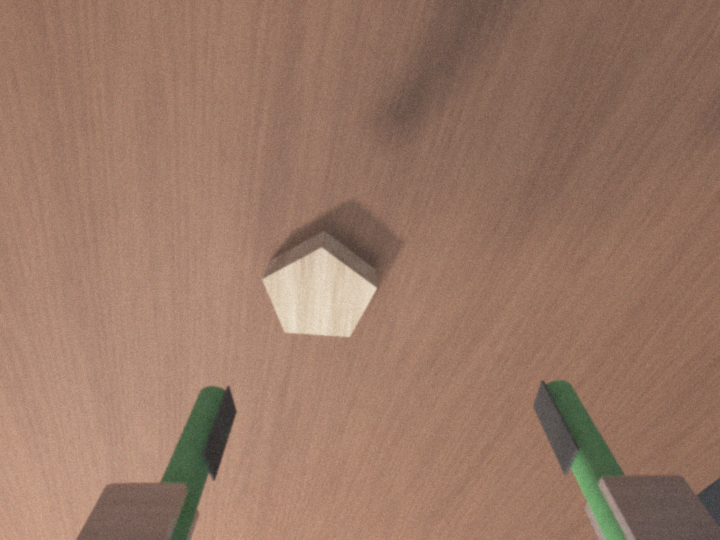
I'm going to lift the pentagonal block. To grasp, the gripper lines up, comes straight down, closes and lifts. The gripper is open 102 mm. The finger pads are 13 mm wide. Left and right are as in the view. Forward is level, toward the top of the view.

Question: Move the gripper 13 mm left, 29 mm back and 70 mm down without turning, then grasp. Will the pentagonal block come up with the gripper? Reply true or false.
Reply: false
